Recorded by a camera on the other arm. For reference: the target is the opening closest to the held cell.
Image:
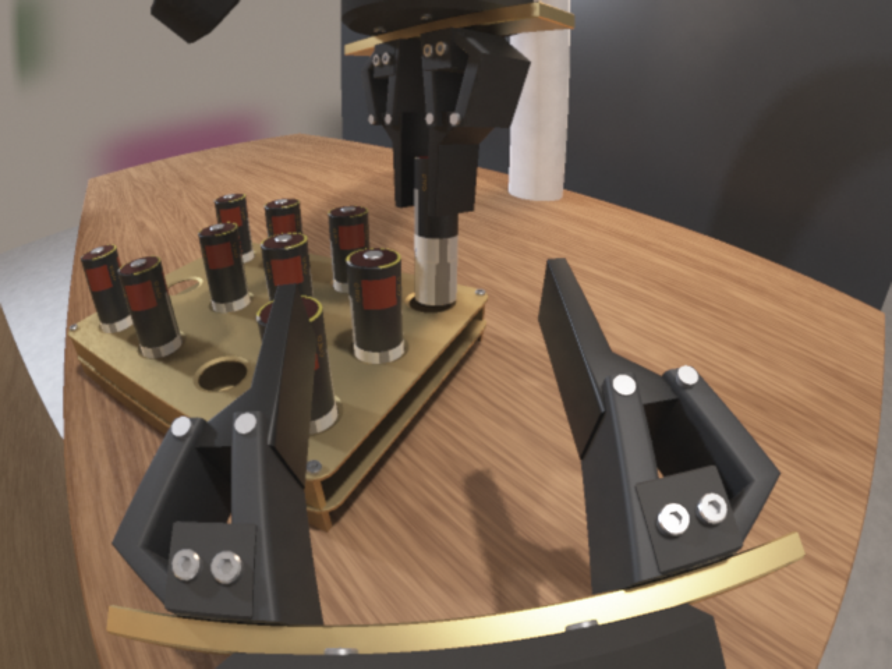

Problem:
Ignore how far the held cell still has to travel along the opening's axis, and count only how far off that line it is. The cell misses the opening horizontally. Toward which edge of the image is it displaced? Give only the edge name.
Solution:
right
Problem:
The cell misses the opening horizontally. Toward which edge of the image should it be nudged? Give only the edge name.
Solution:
left
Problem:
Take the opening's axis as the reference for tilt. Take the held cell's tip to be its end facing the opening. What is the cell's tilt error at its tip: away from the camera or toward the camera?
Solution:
The tip is off by 5° toward the camera.
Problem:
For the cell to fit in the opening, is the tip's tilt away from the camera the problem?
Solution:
No
